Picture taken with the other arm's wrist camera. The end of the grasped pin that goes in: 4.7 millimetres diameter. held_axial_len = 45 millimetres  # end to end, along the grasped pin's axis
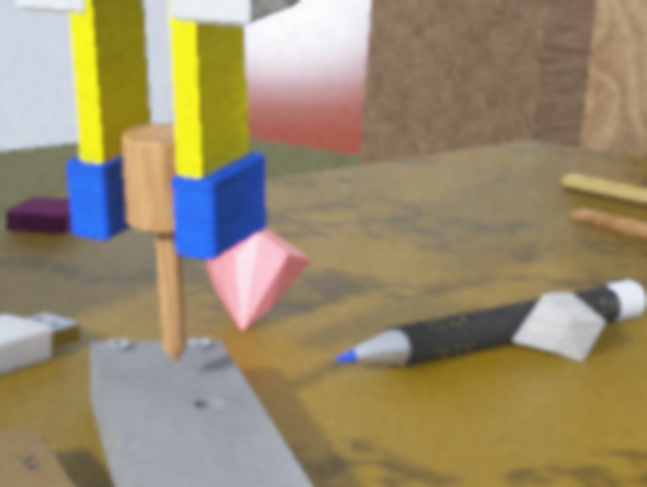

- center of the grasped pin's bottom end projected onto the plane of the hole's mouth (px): (174, 382)
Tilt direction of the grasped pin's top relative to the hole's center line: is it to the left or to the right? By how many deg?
left, 4 deg
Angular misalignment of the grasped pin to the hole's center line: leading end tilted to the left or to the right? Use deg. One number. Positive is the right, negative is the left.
4
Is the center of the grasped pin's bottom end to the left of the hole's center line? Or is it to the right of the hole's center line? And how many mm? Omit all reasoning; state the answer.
left, 7 mm
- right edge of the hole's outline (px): (225, 404)
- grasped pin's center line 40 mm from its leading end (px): (164, 160)
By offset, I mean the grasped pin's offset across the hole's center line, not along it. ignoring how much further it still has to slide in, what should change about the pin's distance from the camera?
make it closer
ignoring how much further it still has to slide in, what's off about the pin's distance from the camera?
it's too far
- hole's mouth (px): (209, 403)
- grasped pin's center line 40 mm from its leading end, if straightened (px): (181, 154)
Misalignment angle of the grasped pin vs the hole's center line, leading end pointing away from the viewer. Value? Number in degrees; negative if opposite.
8
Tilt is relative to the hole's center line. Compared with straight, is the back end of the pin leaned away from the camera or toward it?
Toward the camera
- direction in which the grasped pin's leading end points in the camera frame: [0.06, 0.92, 0.39]
